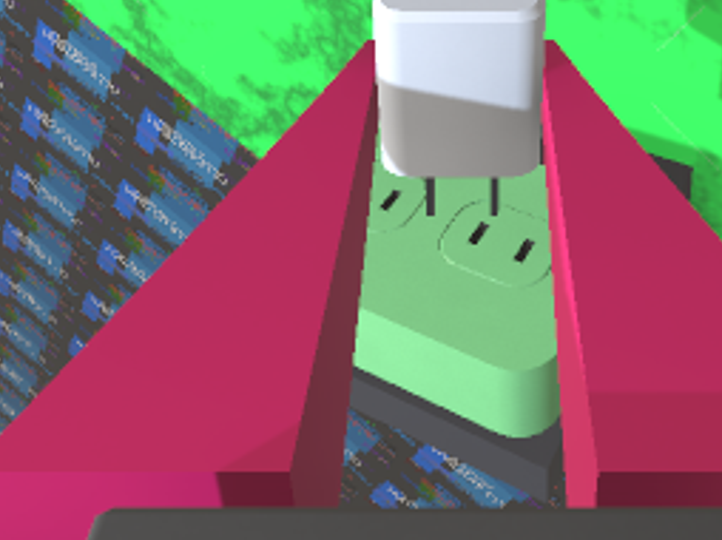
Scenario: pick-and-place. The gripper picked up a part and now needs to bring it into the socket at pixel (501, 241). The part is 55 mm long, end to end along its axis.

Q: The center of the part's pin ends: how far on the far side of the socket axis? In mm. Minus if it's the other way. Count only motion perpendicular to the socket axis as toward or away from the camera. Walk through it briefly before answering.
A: Tip at [462, 206], socket at [501, 241]
Gap along the axis ≈ 41.4 mm
Pushed straight in, it lands at [471, 340]
Its miss has a component of 97.0 px to the near side
Scale that way ≈ 3.44 px/mm
Offset = 97.0 / 3.44 = 28.2 mm
=> -28.2
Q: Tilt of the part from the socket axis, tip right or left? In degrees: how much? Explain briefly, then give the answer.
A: Tip at [462, 206]
30 mm back along its center line: [461, 87]
If it were straight, that would be at [454, 89]
The difference has a component of 6.3 px right
At about 5.37 px/mm, that's 6.3 / 5.37 = 1.2 mm
Its back end leans asin(1.2 / 30) = 2° that way, so its tip points left
=> Left, 2°
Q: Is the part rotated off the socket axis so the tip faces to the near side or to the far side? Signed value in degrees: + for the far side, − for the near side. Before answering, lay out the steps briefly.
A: If it were straight, the part would be seen about 45° from end-on
It's seen about 46° from end-on
Its back end leans 46 - 45 = 1° to the far side, so its tip points to the near side
=> -1
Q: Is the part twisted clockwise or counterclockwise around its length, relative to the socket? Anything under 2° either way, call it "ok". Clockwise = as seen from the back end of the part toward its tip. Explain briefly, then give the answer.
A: Across its tip, its midline runs from [427, 206] to [497, 206]
Matched to the socket, that would run from [432, 194] to [493, 218]
So it's rolled about 28° counterclockwise
=> Counterclockwise
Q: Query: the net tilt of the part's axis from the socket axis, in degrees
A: 2°
